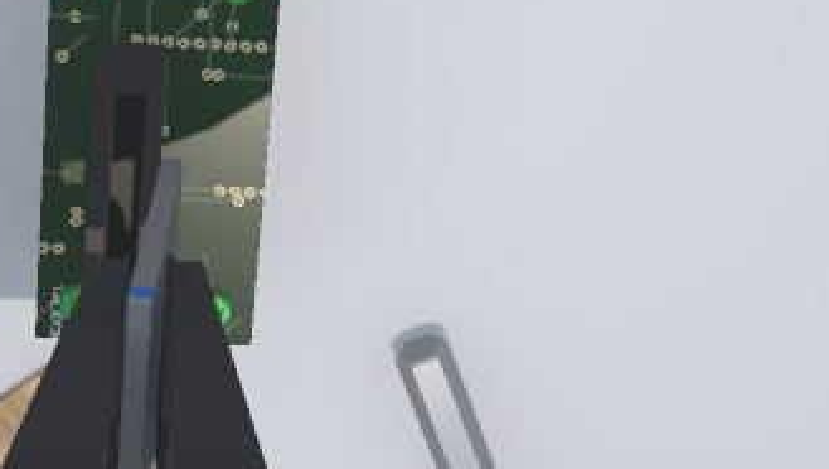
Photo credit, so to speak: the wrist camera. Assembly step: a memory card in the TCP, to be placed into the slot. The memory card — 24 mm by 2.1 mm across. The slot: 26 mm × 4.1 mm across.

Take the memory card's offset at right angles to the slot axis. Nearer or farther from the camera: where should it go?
farther
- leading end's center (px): (165, 267)
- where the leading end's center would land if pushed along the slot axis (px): (169, 178)
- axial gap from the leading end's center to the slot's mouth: 24.3 mm
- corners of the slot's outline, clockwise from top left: (111, 93), (146, 95), (134, 296), (100, 295)
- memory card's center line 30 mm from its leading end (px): (134, 421)
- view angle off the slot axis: 23 degrees

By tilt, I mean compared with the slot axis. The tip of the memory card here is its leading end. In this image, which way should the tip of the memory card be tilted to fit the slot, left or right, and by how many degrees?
Left, 4 degrees

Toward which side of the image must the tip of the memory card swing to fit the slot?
Left
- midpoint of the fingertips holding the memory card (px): (145, 332)

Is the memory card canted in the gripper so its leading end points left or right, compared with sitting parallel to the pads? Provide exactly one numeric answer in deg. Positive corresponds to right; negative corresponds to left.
4
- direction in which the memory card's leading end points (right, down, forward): [0.00, -0.25, 0.97]
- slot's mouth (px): (123, 197)
